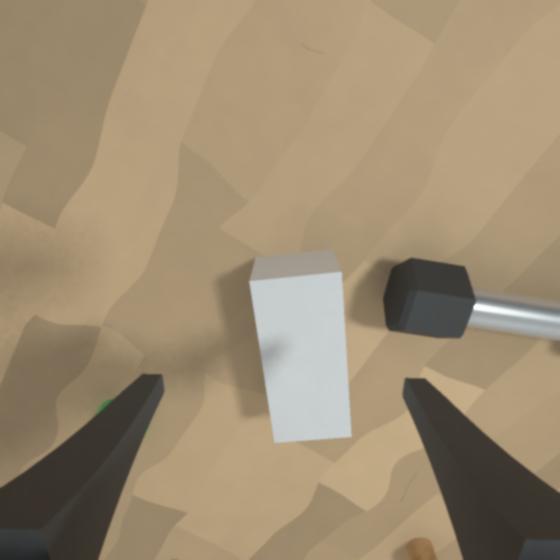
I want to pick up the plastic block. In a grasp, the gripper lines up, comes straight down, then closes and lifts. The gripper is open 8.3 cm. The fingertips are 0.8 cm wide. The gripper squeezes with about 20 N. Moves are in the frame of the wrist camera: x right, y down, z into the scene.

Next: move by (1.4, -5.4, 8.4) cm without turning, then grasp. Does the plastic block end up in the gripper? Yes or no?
No

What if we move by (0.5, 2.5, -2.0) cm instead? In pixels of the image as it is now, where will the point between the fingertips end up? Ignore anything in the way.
(301, 490)

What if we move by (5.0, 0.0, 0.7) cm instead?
(418, 378)

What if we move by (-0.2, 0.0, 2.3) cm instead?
(278, 368)

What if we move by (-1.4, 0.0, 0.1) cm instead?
(241, 383)

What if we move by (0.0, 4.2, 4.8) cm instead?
(282, 443)

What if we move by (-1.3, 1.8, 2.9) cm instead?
(251, 407)

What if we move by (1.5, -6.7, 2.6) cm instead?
(318, 204)

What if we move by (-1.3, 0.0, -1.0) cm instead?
(244, 392)
